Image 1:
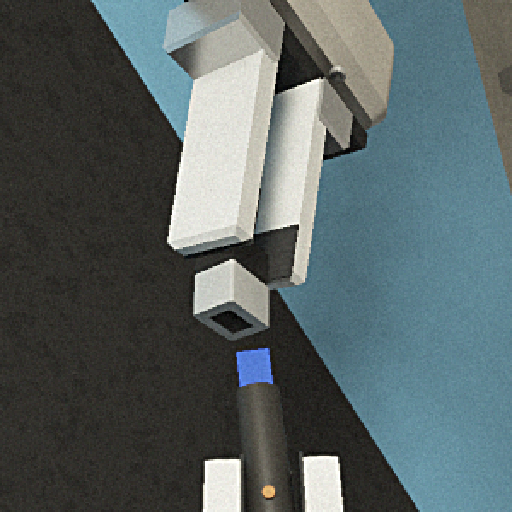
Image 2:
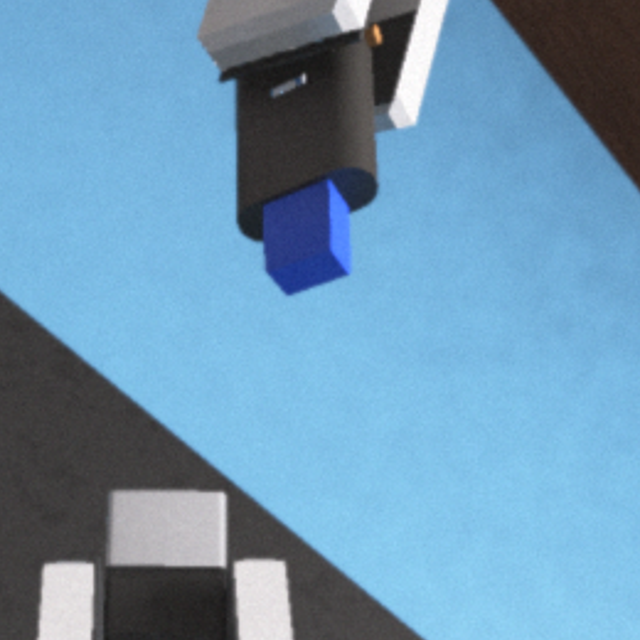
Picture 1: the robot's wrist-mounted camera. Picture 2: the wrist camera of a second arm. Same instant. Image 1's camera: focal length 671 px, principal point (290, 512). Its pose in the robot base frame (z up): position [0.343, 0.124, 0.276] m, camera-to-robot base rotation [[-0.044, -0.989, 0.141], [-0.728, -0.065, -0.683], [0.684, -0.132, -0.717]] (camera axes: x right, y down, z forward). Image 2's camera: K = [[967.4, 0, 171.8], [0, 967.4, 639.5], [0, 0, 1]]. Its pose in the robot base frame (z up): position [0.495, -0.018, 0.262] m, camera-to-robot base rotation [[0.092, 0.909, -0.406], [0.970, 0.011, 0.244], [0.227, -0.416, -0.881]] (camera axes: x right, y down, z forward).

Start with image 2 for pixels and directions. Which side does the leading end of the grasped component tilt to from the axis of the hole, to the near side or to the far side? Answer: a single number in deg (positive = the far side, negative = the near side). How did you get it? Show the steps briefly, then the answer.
Leading end at (308, 274)
30 mm back along its center line: (302, 95)
If it were straight, that would be at (299, 119)
The difference has a component of 24.9 px to the near side
At about 6.03 px/mm, that's 24.9 / 6.03 = 4.1 mm
Its tail end leans asin(4.1 / 30) = 8° that way, so its leading end points to the far side
Answer: 8
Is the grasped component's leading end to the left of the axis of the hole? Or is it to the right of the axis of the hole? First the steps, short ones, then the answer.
Leading end at (308, 274), hole at (167, 515)
Gap along the axis ≈ 25.7 mm
Pushed straight in, it lands at (316, 429)
Its miss has a component of 149.7 px right
Scale that way ≈ 7.23 px/mm
Offset = 149.7 / 7.23 = 20.7 mm
Answer: right
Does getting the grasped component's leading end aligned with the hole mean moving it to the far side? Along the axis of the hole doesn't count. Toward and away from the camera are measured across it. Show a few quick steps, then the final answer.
Image 2: leading end at (308, 274), hole at (167, 515)
Image 1: leading end at (254, 361), hole at (231, 321)
Let g be the gap along the axis, d the offset away from image 2's camera, and s the offset to the right in image 2
s ≈ 20.7 mm
In image 2 it looks 33.5 mm out along the axis: 0.86 g - 0.5 d + 0.04 s = 33.5
In image 1 it looks 5.0 mm across the axis (right is positive): -0.82 d - 0.58 s = 5.0
Solving: g = 25.9 mm, d = -20.7 mm
Answer: yes
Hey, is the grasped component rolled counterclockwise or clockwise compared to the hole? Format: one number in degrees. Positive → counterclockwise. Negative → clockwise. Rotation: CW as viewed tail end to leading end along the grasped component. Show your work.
Across its leading end, its midline runs from (277, 285) to (340, 262)
Matched to the hole, that would run from (273, 273) to (342, 274)
So it's rolled about 32° clockwise
Answer: -32
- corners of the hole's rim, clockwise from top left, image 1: (208, 317), (230, 309), (253, 326), (233, 333)
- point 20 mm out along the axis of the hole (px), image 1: (230, 391)
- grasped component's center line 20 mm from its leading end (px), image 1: (264, 445)
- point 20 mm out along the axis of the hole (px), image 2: (168, 404)
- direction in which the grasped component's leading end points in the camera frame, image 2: [-0.01, 0.97, -0.26]
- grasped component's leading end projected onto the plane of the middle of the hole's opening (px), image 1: (255, 257)
